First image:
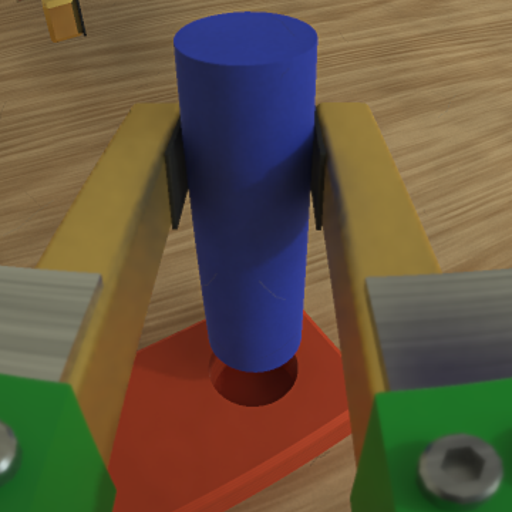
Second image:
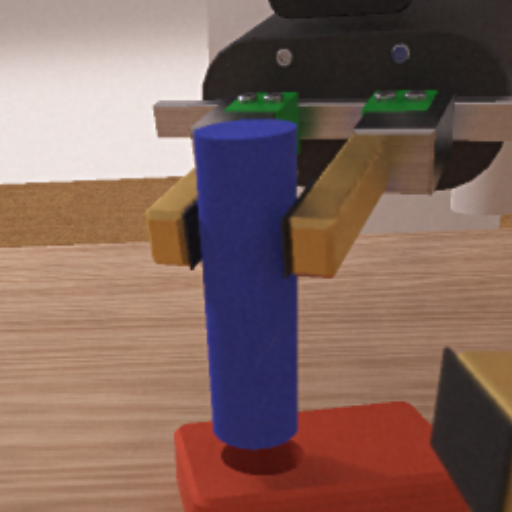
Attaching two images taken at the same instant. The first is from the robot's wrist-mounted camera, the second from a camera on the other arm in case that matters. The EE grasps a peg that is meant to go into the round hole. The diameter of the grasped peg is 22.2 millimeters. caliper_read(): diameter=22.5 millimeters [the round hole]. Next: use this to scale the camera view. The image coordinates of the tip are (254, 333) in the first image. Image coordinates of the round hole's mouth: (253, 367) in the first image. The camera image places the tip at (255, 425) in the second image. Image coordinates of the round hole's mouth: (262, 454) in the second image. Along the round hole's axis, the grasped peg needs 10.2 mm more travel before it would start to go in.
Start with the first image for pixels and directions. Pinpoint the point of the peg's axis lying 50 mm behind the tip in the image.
(249, 165)
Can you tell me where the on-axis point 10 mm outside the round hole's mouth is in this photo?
(252, 347)
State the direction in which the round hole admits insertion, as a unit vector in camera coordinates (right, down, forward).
[0.00, 0.81, 0.59]
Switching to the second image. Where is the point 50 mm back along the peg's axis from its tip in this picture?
(248, 239)
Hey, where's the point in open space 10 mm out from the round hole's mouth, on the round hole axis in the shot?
(262, 421)
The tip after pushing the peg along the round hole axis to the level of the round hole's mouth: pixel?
(255, 460)
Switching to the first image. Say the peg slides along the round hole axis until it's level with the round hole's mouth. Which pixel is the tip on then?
(255, 354)
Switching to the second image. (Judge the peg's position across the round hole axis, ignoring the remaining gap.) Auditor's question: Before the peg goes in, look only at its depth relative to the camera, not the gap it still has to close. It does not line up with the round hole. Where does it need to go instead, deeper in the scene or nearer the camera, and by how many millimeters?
Deeper in the scene, 3.3 mm
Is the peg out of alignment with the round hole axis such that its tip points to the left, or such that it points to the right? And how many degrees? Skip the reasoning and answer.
Right, 1°
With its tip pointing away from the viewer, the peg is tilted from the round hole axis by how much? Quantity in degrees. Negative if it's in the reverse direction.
4
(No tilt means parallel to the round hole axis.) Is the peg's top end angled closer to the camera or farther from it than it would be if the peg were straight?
It's angled closer to the camera.
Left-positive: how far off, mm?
1.8 mm
